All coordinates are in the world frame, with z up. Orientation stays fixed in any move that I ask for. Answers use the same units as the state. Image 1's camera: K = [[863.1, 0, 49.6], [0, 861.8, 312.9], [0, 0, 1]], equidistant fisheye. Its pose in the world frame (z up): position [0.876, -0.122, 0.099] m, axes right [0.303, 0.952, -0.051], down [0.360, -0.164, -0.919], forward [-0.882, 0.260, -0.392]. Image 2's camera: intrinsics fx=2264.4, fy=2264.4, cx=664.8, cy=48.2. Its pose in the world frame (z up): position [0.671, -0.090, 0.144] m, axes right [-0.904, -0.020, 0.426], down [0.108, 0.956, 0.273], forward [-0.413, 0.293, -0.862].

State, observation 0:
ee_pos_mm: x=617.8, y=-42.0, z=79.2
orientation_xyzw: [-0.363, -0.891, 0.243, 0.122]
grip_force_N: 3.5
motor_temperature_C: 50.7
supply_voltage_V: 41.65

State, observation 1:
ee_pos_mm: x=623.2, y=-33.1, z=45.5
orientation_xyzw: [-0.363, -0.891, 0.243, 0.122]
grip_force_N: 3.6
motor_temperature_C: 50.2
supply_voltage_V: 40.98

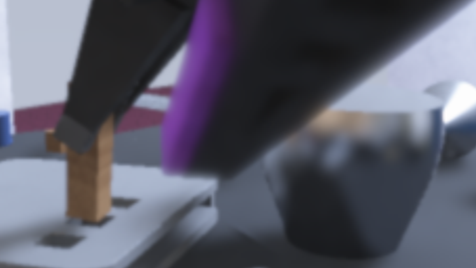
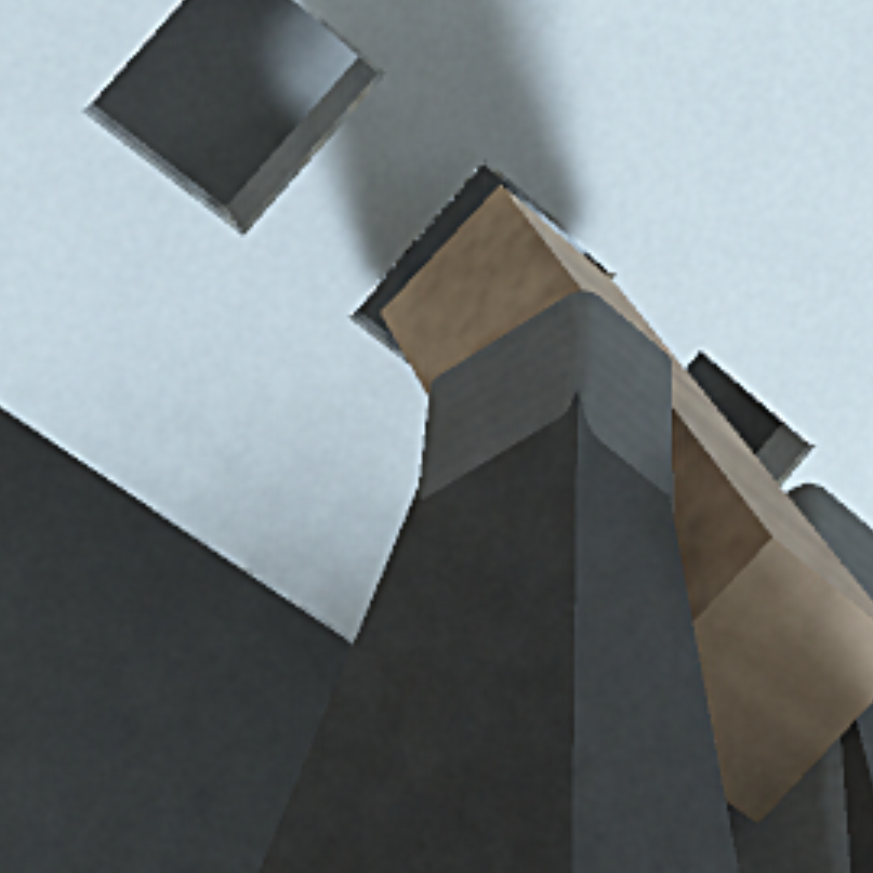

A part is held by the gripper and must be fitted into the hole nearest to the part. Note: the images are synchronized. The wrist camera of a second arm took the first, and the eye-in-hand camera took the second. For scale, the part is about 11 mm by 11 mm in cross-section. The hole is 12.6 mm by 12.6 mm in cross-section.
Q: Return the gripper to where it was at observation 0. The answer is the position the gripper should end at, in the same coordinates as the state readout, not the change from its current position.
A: x=617.8, y=-42.0, z=79.2
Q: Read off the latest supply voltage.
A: 40.98 V
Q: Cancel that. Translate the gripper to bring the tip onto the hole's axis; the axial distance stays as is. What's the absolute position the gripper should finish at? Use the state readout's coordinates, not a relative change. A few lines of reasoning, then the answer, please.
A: Now at x=623.2, y=-33.1, z=45.5
Move by x=0.1, y=0.6, z=0.0
x: 623.2 + 0.1 = 623.3
y: -33.1 + 0.6 = -32.5
z: 45.5 + 0.0 = 45.5
Answer: x=623.3, y=-32.5, z=45.5
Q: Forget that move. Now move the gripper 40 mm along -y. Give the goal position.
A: x=623.2, y=-73.1, z=45.5
